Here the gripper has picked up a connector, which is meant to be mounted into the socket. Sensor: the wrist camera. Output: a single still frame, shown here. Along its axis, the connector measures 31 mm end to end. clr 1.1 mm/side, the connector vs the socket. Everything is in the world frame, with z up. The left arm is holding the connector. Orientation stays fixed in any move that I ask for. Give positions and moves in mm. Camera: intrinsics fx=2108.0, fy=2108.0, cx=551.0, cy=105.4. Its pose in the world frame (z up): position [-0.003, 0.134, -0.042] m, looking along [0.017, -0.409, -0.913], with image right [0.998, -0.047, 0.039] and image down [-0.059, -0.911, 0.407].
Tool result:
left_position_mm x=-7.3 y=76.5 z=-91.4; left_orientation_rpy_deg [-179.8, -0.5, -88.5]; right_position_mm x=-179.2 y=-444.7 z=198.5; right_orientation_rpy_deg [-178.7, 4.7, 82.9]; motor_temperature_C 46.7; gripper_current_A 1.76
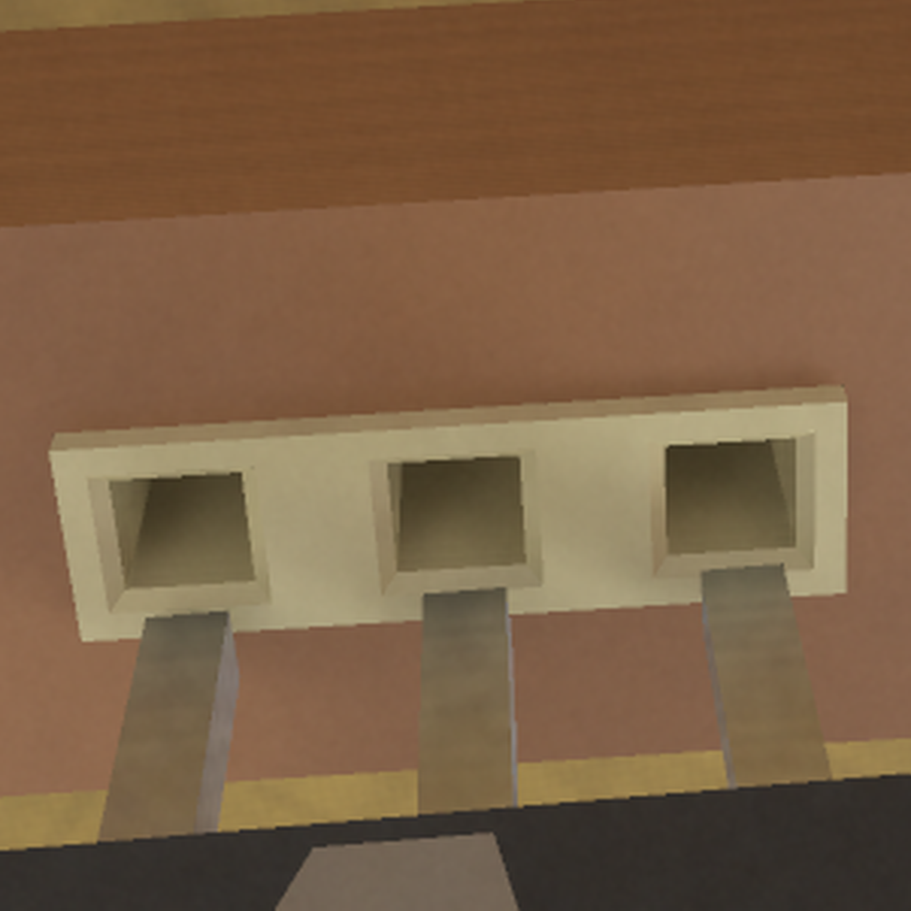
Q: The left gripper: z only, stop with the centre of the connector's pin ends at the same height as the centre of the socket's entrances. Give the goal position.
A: x=-7.3 y=76.5 z=-93.1

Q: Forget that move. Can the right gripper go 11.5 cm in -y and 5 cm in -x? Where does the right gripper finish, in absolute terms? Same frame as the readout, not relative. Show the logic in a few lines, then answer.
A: Now at x=-179.2 y=-444.7 z=198.5
Move by x=-50.0 y=-115.0 z=0.0
x: -179.2 - 50.0 = -229.2
y: -444.7 - 115.0 = -559.7
z: 198.5 + 0.0 = 198.5
Final answer: x=-229.2 y=-559.7 z=198.5
